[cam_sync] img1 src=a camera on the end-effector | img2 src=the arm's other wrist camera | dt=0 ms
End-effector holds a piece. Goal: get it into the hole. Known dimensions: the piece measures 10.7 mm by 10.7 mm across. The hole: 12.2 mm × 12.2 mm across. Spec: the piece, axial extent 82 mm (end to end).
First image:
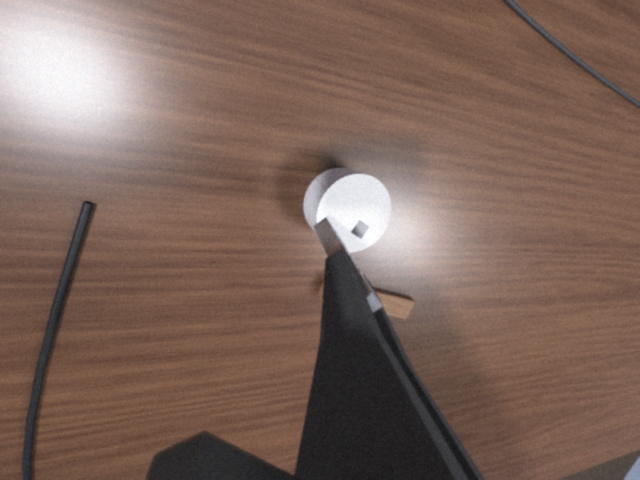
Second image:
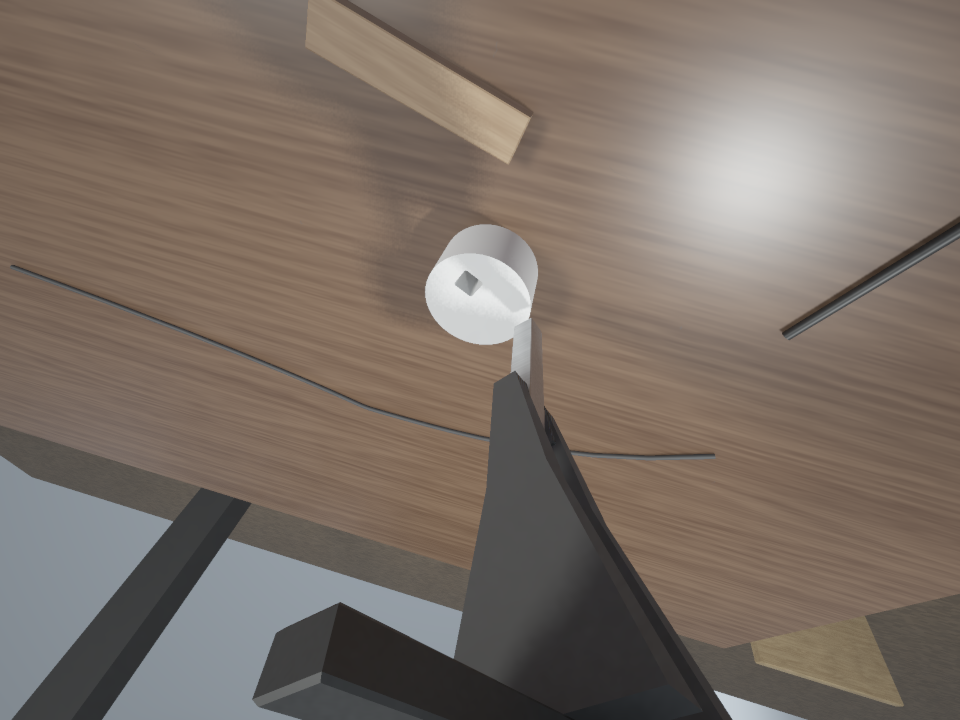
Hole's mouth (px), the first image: [360, 229]
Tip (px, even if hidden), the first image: [323, 226]
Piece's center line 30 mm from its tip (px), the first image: [335, 248]
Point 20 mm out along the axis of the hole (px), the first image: [372, 238]
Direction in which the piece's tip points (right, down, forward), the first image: [-0.21, -0.47, 0.86]
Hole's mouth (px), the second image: [468, 283]
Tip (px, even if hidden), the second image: [528, 329]
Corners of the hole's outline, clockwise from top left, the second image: [465, 269], [483, 283], [471, 297], [453, 284]
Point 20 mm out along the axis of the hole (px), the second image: [458, 304]
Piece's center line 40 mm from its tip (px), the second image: [526, 377]
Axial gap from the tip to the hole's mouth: 1.68 cm
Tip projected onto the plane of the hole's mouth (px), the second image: [531, 310]
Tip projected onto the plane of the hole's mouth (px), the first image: [315, 219]

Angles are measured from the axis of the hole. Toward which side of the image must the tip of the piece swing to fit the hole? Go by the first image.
Left

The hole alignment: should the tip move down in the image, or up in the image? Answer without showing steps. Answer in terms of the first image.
Down

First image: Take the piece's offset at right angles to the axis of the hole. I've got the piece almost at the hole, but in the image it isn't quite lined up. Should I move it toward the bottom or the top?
bottom

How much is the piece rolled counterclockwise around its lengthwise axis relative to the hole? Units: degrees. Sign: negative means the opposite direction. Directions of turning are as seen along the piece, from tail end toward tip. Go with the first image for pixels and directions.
-17

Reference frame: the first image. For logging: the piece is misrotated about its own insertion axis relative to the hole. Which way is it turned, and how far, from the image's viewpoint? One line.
clockwise 17 degrees

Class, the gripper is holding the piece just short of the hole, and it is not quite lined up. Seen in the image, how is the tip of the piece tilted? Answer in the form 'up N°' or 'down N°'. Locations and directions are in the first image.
up 7°

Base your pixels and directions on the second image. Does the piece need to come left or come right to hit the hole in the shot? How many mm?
Left, 37.6 mm
